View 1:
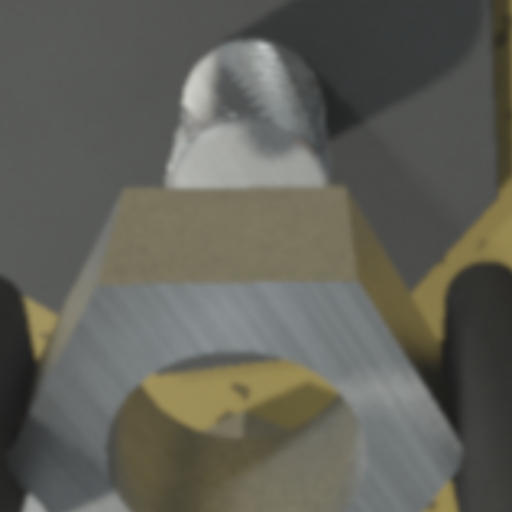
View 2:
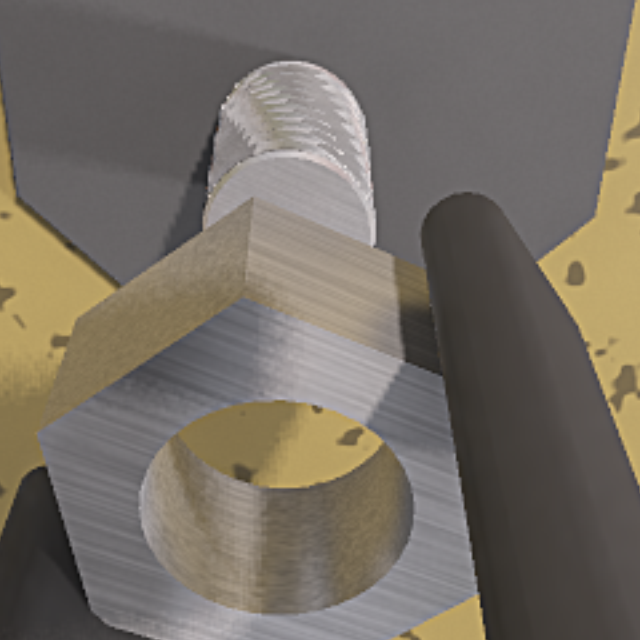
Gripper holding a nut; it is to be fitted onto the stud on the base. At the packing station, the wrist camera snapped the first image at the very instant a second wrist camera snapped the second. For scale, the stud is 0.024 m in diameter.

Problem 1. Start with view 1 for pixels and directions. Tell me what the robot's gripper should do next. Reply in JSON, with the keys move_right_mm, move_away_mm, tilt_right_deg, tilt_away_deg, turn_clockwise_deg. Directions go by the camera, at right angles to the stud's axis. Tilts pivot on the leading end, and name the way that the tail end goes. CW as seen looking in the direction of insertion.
{"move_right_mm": 0.0, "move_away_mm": 0.0, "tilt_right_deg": 0, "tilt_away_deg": 0, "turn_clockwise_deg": 0}

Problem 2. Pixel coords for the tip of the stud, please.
[249, 201]

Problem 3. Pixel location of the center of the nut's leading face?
[242, 348]

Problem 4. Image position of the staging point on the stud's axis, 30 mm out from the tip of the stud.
[244, 307]

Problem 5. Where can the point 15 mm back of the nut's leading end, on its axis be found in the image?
[238, 427]

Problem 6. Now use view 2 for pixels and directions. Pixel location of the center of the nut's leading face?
[282, 394]

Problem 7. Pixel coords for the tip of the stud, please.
[288, 236]

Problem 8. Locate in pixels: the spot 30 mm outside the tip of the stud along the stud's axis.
[284, 351]

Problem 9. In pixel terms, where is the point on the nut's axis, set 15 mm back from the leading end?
[279, 479]

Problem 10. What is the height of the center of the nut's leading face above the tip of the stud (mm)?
39.1

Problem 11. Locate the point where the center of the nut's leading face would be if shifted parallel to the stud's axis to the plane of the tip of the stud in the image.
[288, 236]

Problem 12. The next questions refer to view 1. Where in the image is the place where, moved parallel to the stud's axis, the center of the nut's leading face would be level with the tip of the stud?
[249, 202]
